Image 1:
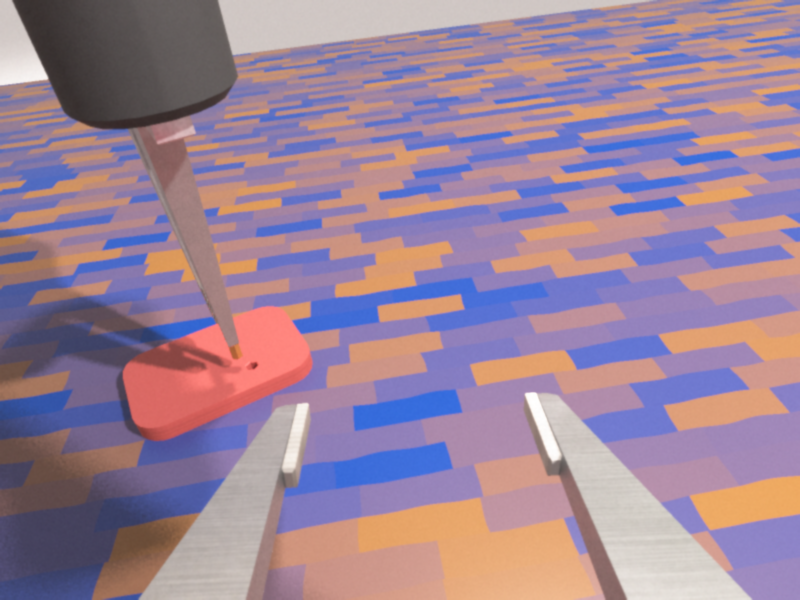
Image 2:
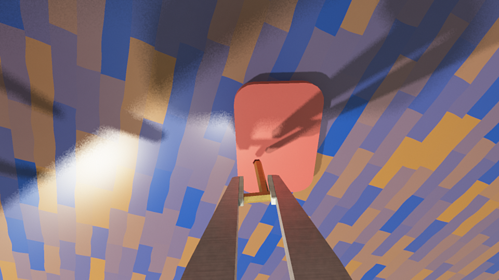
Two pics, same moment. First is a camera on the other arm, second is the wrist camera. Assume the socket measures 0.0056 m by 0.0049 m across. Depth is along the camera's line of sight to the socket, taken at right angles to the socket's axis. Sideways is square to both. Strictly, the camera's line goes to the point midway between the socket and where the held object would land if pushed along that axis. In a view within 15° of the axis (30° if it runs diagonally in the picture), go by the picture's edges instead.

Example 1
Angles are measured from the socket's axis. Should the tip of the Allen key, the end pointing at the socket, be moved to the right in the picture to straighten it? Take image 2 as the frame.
Yes

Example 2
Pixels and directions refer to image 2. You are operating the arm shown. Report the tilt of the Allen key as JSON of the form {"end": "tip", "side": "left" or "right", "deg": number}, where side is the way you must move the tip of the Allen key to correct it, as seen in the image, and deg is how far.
{"end": "tip", "side": "right", "deg": 4}

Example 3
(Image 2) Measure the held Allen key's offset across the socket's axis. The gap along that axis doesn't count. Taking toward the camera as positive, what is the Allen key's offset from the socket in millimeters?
4.6 mm

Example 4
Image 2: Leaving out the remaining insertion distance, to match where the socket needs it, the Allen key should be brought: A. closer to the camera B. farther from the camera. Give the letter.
B

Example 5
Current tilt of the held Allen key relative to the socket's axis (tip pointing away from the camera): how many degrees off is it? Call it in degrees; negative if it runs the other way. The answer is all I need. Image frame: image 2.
-1

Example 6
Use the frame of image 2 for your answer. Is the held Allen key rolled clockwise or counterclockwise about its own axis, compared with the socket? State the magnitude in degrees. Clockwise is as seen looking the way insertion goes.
Hard to tell from this view: probably between 10 degrees clockwise and 23 degrees counterclockwise. I'd look again from closer, or from another side.
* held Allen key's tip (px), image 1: (237, 356)
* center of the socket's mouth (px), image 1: (251, 365)
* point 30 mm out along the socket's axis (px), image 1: (234, 314)
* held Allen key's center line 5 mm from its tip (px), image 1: (234, 347)
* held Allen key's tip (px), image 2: (257, 163)
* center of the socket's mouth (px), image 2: (257, 162)
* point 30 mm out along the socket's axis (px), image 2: (260, 191)
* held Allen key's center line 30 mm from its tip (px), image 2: (264, 195)
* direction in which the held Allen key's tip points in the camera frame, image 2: [-0.09, -0.44, 0.89]
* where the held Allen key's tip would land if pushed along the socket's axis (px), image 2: (256, 156)
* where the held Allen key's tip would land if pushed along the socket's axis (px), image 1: (242, 369)
